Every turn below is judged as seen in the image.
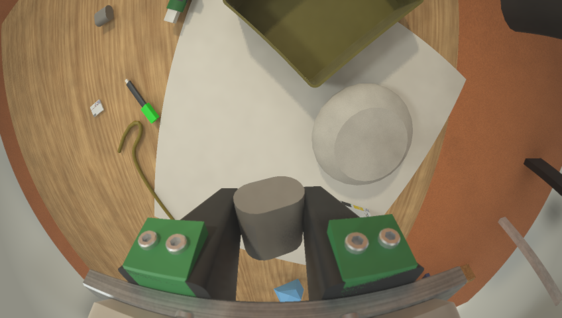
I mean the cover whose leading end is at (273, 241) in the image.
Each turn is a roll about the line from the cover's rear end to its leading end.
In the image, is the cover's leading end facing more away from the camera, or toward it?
Away
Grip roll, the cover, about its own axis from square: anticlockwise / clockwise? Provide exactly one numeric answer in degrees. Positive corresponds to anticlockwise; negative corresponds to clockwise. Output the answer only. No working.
22
